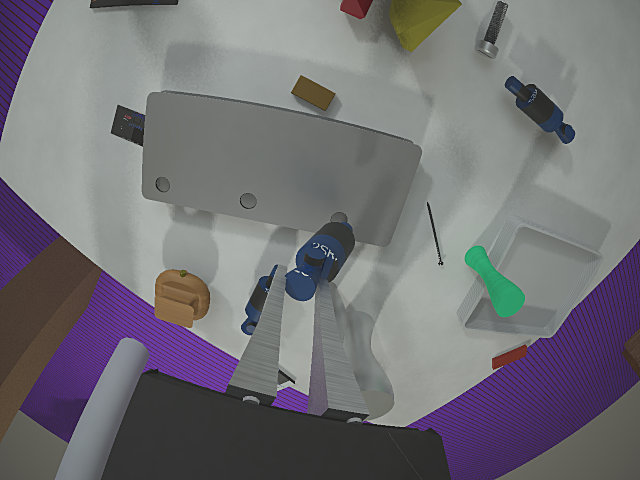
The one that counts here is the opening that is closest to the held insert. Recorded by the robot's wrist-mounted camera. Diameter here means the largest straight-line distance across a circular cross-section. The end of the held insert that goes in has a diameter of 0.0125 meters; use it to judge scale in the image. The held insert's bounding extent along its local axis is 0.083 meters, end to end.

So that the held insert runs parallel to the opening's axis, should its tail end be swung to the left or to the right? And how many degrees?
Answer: Right, 19 degrees
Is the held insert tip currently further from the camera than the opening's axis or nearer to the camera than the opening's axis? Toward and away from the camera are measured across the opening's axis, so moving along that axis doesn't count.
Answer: Nearer
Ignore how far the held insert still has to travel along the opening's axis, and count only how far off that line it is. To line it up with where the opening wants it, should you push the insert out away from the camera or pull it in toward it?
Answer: Push out
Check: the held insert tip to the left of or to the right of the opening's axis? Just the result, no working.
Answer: Right
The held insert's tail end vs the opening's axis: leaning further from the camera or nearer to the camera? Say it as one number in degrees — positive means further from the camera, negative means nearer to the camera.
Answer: -10
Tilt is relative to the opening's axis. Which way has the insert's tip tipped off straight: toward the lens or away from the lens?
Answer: Away from the lens, by 10°.
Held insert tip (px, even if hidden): (344, 229)
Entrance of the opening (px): (339, 219)
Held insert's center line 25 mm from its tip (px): (334, 242)
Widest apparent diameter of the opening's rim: 16 px
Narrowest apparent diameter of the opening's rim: 14 px
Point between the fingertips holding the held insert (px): (301, 275)
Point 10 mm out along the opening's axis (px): (340, 225)
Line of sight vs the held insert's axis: 25 degrees
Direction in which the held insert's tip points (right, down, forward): [0.34, -0.36, 0.87]
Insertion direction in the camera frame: [-0.02, -0.47, 0.88]
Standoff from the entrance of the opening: 26.8 mm
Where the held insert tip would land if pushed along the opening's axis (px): (341, 214)
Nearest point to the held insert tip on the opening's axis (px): (341, 235)
